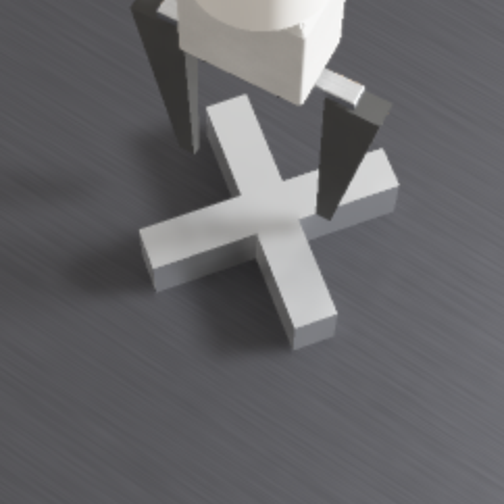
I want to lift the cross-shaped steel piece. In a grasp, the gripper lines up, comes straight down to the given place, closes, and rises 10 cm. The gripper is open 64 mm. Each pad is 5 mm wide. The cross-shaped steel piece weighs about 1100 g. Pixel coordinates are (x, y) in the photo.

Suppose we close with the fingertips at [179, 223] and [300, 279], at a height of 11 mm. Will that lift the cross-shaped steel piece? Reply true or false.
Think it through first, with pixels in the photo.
Way in: a finger hits the cross-shaped steel piece at [313, 265].
Answer: false
